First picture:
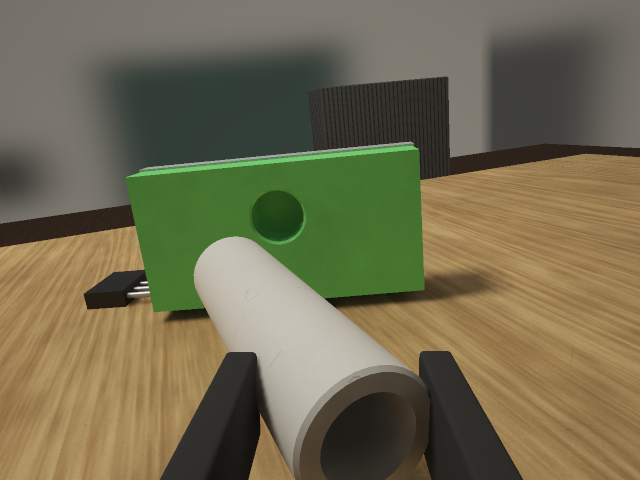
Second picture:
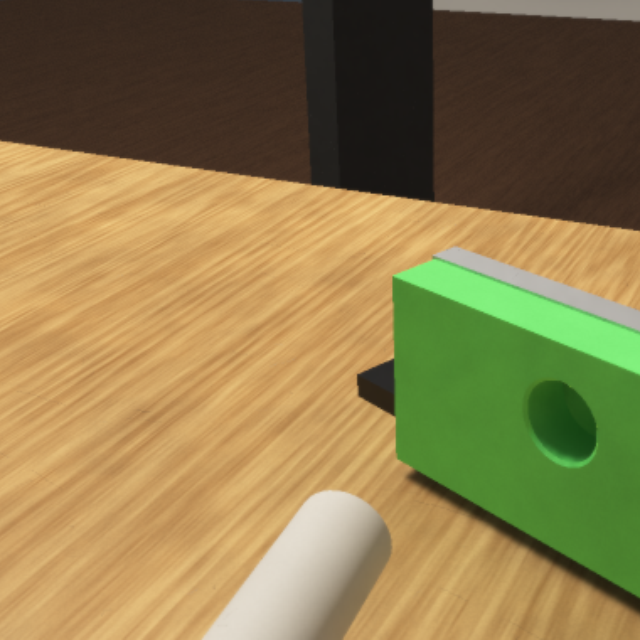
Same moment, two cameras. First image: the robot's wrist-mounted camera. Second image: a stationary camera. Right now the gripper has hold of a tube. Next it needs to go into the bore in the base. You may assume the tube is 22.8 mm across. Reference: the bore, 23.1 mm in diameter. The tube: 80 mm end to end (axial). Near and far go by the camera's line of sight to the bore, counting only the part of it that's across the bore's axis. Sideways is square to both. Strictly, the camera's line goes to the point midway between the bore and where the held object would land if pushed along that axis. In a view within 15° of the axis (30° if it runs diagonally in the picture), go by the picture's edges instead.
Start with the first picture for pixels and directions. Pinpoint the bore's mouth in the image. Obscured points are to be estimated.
(277, 216)
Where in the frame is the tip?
(233, 274)
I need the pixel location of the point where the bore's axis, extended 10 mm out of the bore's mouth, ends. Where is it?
(274, 222)
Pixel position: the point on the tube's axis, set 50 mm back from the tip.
(294, 349)
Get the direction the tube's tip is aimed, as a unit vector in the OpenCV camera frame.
[-0.41, -0.23, 0.88]
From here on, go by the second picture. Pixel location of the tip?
(344, 534)
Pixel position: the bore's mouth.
(559, 423)
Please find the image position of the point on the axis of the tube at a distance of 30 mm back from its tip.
(284, 625)
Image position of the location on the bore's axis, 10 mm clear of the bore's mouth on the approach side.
(534, 437)
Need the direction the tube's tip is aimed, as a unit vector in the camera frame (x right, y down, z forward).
[0.36, -0.36, 0.86]
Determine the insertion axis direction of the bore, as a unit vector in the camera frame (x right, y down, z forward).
[0.73, -0.26, 0.64]
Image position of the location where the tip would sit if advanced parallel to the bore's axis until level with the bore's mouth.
(544, 417)
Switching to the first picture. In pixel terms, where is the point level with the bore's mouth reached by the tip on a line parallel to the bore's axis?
(266, 218)
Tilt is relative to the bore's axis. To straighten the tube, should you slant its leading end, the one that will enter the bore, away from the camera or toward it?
toward
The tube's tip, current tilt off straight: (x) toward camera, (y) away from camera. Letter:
y
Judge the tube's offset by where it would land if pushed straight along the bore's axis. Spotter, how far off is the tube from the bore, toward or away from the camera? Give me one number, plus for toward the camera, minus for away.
-3.1 mm
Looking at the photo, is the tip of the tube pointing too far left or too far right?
It's pointing too far left.
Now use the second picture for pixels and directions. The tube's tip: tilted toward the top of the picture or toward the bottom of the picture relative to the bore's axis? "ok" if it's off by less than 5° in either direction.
Up
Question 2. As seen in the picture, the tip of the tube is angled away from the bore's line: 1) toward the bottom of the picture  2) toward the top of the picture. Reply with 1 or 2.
2
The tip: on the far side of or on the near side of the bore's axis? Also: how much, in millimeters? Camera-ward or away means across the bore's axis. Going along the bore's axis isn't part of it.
Far side, 3.8 mm
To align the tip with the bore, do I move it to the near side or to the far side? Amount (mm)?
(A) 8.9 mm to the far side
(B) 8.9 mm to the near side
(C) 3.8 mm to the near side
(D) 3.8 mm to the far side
C
